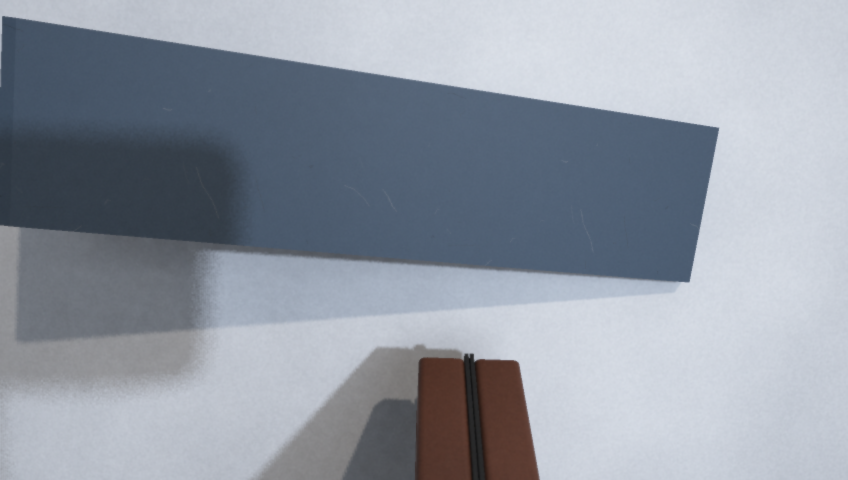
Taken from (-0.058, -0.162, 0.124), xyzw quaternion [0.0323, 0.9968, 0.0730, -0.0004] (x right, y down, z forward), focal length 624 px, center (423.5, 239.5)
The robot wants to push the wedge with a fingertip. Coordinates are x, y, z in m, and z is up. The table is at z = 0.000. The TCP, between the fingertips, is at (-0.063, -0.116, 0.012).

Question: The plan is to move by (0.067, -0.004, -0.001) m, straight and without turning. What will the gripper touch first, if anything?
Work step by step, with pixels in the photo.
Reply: Path of the gripper's tip: (465, 390) to (109, 389)
Height above the table: 0.012 m to 0.011 m
Nothing is in the way.
Answer: Nothing

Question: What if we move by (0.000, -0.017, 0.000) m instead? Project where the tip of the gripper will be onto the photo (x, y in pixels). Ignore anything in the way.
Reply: (460, 300)
